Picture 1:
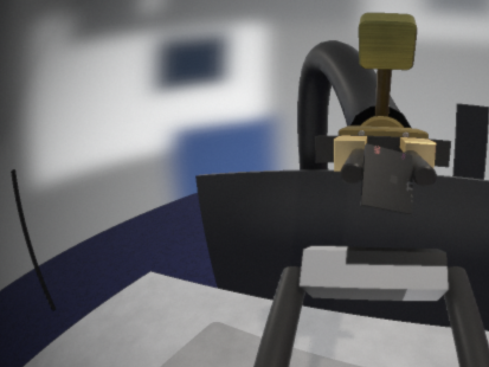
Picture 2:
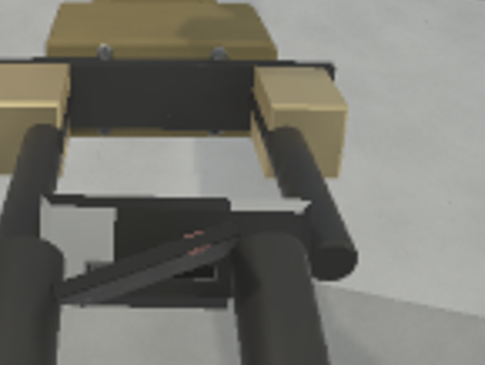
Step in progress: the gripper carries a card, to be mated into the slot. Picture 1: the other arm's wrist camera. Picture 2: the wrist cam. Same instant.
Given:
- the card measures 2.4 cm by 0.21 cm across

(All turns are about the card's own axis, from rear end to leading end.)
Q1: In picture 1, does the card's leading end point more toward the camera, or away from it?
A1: toward
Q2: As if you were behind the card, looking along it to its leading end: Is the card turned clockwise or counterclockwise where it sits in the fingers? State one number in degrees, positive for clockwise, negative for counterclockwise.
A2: -18.9
